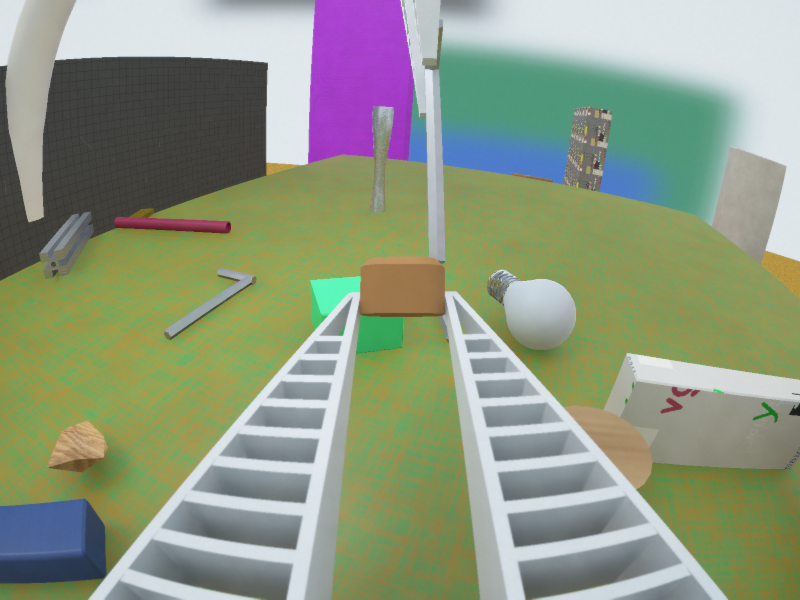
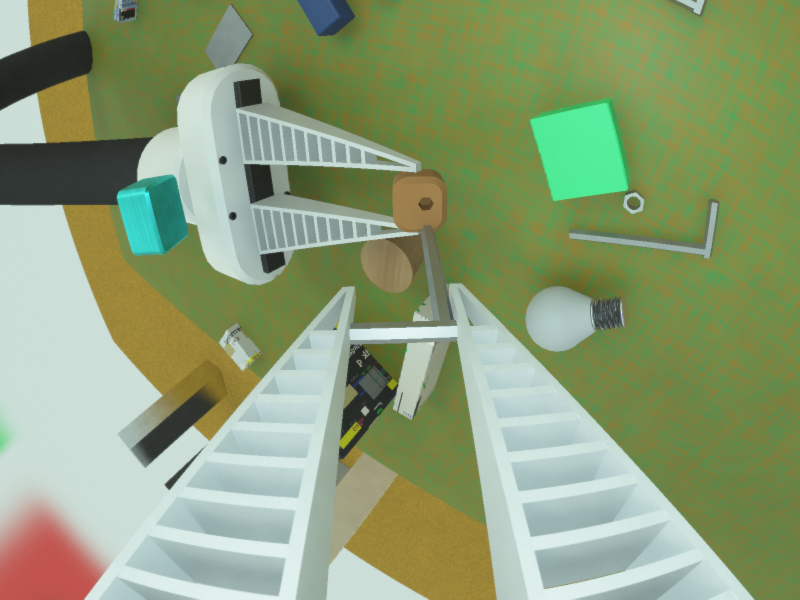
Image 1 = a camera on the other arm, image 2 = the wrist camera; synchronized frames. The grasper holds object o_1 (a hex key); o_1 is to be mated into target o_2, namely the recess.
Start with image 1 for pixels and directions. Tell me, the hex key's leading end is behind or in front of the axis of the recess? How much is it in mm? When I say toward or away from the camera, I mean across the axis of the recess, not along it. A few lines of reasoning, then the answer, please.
Image 1: tip at [436, 263], recess at [398, 263]
Image 2: tip at [427, 230], recess at [425, 203]
Let g be the gap along the axis, d the offset away from image 1's camera, and s the offset to the right in image 1
s ≈ 11.8 mm
In image 1 it looks 0.1 mm out along the axis: 0.99 g - 0.17 d + 0.01 s = 0.1
In image 2 it looks -1.9 mm across the axis (right is positive): 0.98 d - 0.22 s = -1.9
Solving: g = 0.1 mm, d = 0.7 mm
So: 0.7 mm behind

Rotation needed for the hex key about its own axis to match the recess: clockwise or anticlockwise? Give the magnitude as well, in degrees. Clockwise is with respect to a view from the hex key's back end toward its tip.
0 deg

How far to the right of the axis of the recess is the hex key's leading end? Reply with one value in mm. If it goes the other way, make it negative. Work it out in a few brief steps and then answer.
Tip at [436, 263], recess at [398, 263]
Gap along the axis ≈ 0.1 mm
Pushed straight in, it lands at [436, 263]
Its miss has a component of 38.1 px to the right
Scale that way ≈ 3.24 px/mm
Offset = 38.1 / 3.24 = 11.8 mm
So: +11.8

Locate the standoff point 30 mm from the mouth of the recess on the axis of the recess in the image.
[398, 172]

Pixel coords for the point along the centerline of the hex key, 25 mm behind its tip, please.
[435, 187]

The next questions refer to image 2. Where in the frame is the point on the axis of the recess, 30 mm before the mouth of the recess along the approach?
[431, 230]

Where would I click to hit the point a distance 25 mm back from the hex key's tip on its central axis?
[431, 255]

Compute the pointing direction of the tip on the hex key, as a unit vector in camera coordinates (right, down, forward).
[-0.01, -0.49, 0.87]

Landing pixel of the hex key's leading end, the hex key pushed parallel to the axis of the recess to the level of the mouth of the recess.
[427, 230]
